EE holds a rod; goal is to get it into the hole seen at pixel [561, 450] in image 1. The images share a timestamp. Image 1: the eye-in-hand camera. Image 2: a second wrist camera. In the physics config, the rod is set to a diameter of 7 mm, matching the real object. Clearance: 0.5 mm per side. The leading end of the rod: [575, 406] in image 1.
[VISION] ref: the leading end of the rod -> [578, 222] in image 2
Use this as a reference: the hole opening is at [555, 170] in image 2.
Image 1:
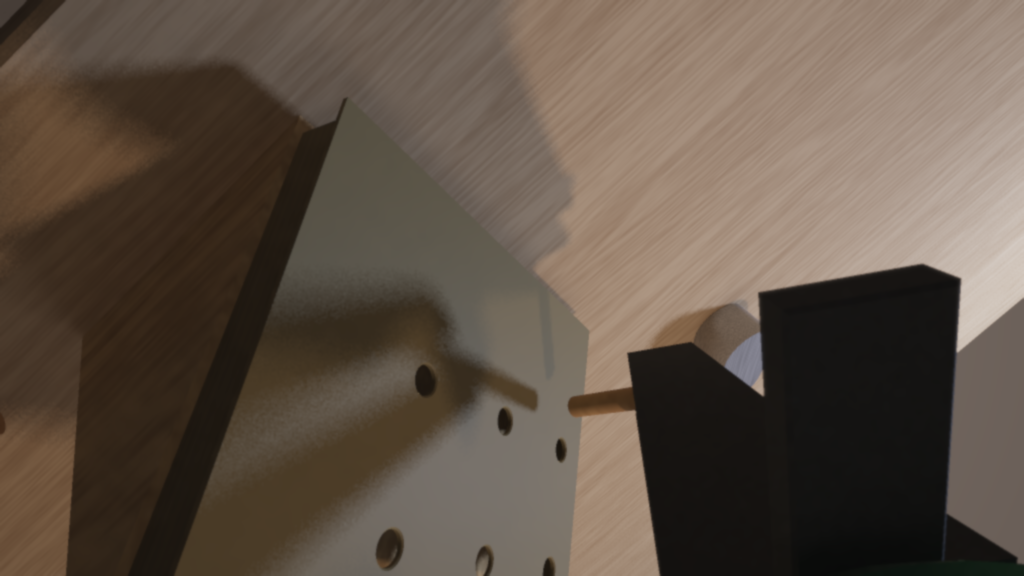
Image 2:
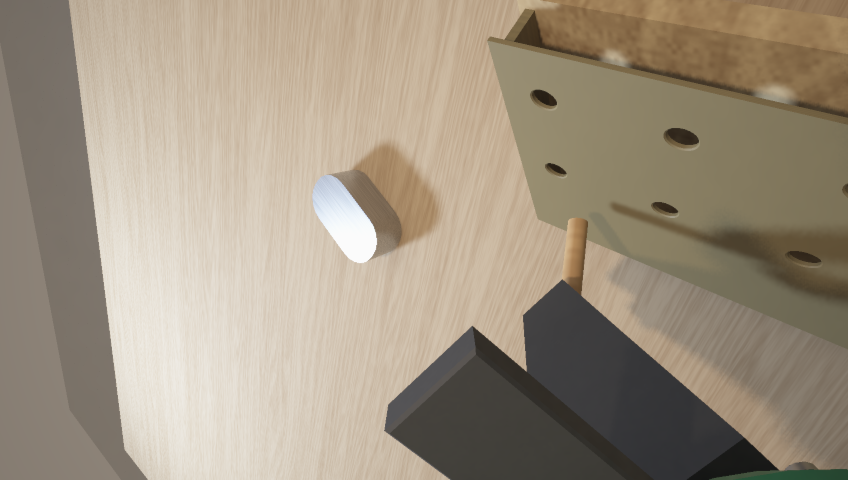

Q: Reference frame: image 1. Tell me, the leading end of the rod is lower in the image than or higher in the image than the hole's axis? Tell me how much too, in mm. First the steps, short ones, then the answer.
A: Tip at [575, 406], hole at [561, 450]
Gap along the axis ≈ 10.2 mm
Pushed straight in, it lands at [548, 406]
Its miss has a component of 42.9 px toward the top of the picture
Scale that way ≈ 2.97 px/mm
Offset = 42.9 / 2.97 = 14.4 mm
=> Higher, 14.4 mm
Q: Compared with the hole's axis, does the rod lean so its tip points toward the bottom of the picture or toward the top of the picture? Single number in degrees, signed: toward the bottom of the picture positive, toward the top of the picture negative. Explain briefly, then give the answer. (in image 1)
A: Tip at [575, 406]
20 mm back along its center line: [620, 400]
If it were straight, that would be at [633, 406]
The difference has a component of 5.0 px toward the top of the picture
At about 3.29 px/mm, that's 5.0 / 3.29 = 1.5 mm
Its back end leans asin(1.5 / 20) = 4° that way, so its tip points toward the bottom of the picture
=> +4
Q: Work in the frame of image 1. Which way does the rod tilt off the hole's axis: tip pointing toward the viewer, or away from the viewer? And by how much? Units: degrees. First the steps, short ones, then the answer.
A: If it were straight, the rod would be seen about 65° from end-on
It's seen about 44° from end-on
Its back end leans 65 - 44 = 21° toward the viewer, so its tip points away from the viewer
=> Away, 21°
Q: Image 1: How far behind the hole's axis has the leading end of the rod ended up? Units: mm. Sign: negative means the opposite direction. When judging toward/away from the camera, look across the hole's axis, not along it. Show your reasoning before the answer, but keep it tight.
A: Image 1: tip at [575, 406], hole at [561, 450]
Image 2: tip at [578, 222], hole at [555, 170]
Let g be the gap along the axis, d the offset away from image 1's camera, and s the offset downward in image 1
s ≈ -14.4 mm
In image 1 it looks 4.5 mm out along the axis: 0.89 g + 0.45 d + 0.02 s = 4.5
In image 2 it looks 16.3 mm across the axis (right is positive): -0.83 d - 0.56 s = 16.3
Solving: g = 10.4 mm, d = -9.9 mm
=> -9.9
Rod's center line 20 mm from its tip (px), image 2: [572, 273]
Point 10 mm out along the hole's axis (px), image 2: [542, 193]
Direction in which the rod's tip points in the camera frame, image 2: [0.20, -0.91, 0.37]
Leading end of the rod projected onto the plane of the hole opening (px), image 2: [591, 199]
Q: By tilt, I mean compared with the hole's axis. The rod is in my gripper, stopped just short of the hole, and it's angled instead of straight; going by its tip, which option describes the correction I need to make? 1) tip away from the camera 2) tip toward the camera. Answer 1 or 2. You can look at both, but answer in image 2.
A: 2
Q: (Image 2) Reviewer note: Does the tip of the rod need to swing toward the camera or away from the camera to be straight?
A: The tip needs to swing 8° toward the camera.
